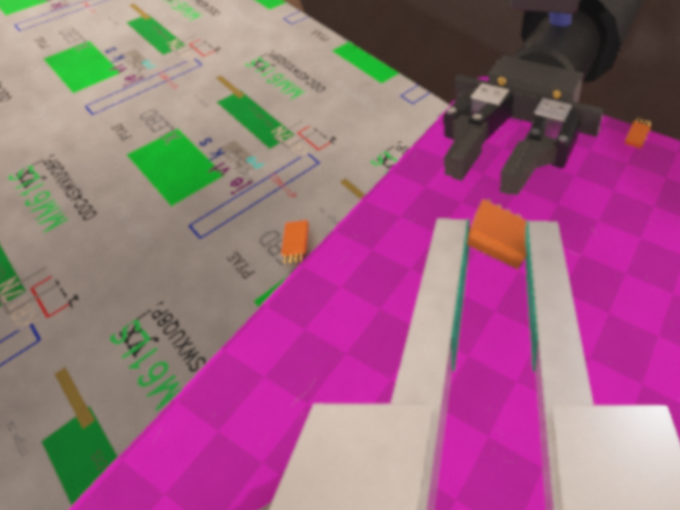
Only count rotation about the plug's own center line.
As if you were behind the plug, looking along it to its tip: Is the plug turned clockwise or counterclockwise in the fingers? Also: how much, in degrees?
Clockwise, 25°
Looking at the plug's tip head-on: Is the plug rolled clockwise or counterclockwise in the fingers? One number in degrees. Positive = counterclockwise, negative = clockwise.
+25
